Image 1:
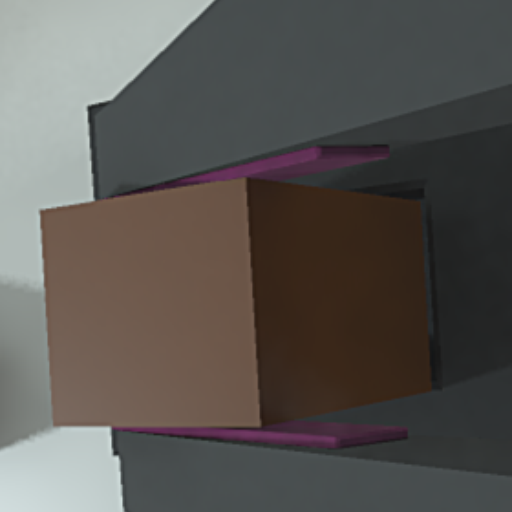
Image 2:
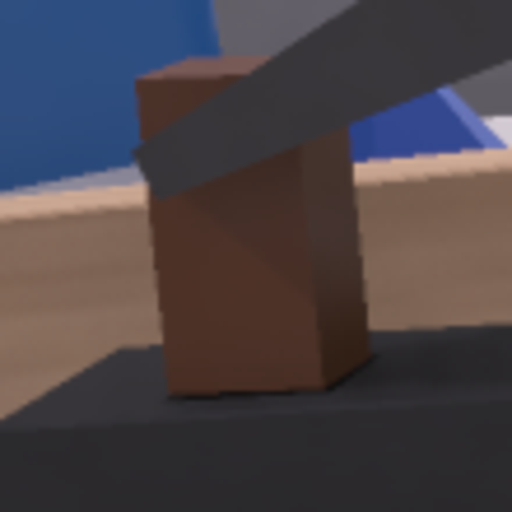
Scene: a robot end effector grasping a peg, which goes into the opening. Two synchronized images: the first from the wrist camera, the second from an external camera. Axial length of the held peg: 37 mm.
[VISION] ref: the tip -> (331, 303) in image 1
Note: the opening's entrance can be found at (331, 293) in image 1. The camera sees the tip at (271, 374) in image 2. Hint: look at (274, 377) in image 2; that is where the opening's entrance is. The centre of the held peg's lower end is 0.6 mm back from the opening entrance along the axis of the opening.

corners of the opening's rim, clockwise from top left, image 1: (239, 213), (421, 187), (433, 382), (251, 386)
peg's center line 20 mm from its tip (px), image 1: (240, 307)
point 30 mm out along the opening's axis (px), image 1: (177, 304)
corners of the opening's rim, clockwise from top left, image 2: (168, 400), (223, 364), (375, 355), (326, 391)
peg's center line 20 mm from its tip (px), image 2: (254, 207)
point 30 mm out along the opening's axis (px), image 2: (239, 127)
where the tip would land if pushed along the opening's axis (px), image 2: (272, 379)
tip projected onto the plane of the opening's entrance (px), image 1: (333, 303)
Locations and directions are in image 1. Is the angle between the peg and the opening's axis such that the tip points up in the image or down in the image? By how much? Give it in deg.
1° down
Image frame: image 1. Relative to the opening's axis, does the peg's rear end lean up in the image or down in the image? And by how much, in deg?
1° up
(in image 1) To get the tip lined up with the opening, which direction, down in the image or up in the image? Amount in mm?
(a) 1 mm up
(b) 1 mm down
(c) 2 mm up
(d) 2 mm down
a
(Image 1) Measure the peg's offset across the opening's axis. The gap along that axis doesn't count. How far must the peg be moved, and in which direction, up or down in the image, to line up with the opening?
1 mm up
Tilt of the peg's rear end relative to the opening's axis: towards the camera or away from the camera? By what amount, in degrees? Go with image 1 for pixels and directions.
2° towards
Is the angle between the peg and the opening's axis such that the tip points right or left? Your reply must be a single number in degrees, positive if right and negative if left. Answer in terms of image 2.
-2
